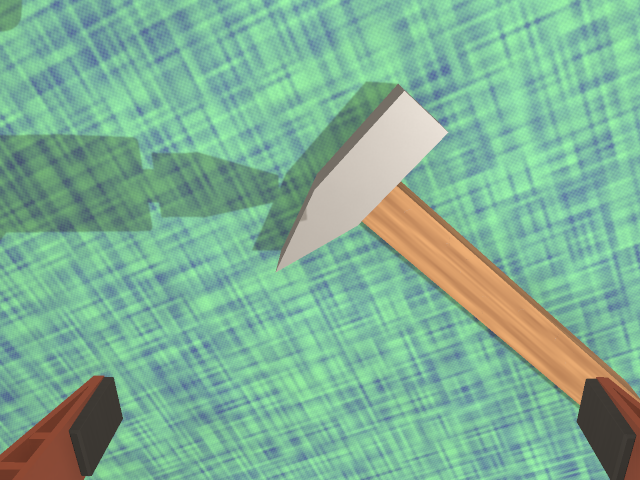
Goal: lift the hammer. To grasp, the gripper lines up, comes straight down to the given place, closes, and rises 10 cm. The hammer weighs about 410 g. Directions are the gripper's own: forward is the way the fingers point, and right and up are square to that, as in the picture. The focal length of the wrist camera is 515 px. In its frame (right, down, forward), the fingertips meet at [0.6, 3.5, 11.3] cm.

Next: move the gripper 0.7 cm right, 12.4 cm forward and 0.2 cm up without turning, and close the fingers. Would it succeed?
Yes.

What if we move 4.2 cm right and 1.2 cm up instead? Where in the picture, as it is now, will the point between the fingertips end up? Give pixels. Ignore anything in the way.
[547, 352]

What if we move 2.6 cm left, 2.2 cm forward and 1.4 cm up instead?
[239, 293]
